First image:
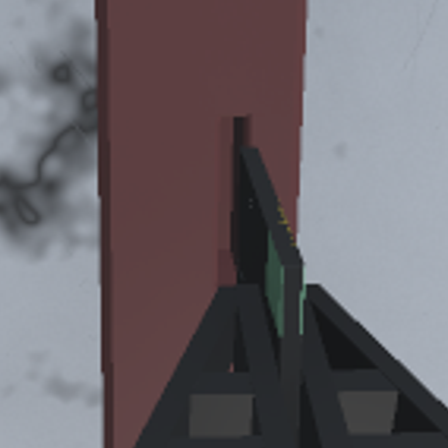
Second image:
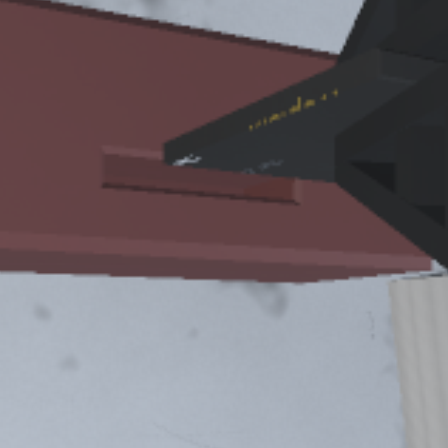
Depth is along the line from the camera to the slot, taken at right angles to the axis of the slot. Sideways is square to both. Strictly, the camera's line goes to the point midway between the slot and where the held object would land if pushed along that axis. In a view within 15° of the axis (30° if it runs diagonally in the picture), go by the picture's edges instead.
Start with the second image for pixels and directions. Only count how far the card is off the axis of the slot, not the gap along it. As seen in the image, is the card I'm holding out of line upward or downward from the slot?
downward
